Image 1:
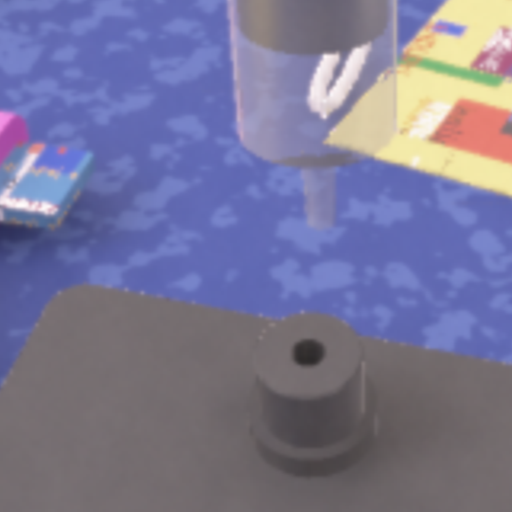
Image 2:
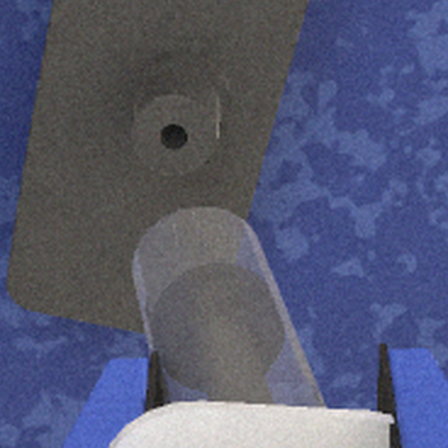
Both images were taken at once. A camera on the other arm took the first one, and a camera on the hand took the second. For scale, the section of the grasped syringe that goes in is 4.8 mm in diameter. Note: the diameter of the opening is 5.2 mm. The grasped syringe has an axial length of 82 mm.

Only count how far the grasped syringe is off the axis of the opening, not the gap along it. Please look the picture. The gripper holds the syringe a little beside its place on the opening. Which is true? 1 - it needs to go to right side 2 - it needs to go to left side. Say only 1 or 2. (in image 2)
2
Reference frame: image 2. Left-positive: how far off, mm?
-3.5 mm
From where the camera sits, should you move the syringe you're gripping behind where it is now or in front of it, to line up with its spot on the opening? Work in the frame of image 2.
In front
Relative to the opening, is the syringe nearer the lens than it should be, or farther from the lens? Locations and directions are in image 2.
Farther
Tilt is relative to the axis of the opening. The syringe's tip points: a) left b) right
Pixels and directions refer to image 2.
a
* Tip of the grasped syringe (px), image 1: (321, 222)
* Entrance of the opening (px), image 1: (308, 352)
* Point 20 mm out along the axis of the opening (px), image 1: (300, 262)
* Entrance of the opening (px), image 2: (173, 137)
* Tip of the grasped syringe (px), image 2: (183, 217)
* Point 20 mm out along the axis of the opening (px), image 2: (165, 188)
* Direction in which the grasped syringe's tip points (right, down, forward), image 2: [-0.27, -0.54, 0.80]
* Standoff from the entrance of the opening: 24.9 mm
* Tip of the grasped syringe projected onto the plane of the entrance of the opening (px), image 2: (190, 151)
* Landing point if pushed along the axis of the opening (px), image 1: (328, 336)
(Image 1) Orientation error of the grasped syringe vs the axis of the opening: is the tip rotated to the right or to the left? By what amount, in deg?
Left, 1.4°
